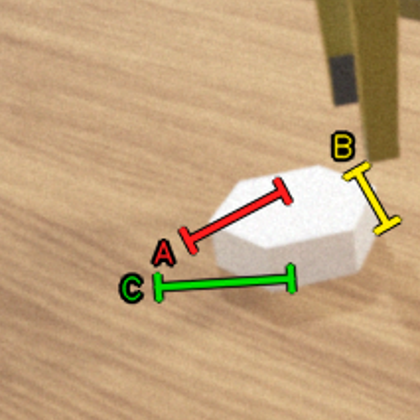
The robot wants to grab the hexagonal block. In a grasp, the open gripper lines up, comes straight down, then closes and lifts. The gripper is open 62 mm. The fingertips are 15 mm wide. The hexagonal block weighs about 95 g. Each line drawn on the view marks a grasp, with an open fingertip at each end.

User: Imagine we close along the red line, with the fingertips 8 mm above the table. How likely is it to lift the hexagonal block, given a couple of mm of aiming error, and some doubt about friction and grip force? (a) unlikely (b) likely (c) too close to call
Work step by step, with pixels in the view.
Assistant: Open fingertips: (188, 240) and (282, 191)
Way in: clear.
The fingers overlap it by 16 mm from their tips.
They meet a corner or a slope.
That's too steep for friction to hold.
Answer: a
